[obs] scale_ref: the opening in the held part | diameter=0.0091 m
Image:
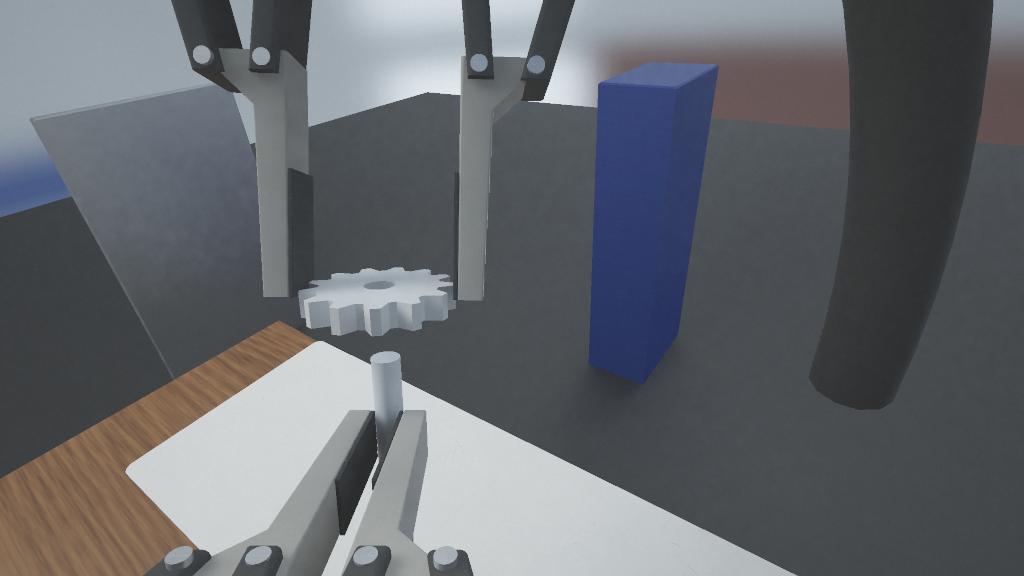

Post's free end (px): (385, 357)
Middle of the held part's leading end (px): (381, 308)
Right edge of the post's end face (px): (400, 355)
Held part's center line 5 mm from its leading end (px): (379, 292)
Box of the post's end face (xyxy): [370, 351, 400, 363]
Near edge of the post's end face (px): (385, 363)
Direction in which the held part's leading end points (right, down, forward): [0.00, 0.96, 0.27]
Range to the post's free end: 15.9 cm

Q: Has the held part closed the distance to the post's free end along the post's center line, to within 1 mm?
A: No
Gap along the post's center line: 16.0 mm
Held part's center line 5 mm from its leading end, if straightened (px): (379, 292)
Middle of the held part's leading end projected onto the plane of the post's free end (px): (384, 359)
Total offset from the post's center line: 1.4 mm
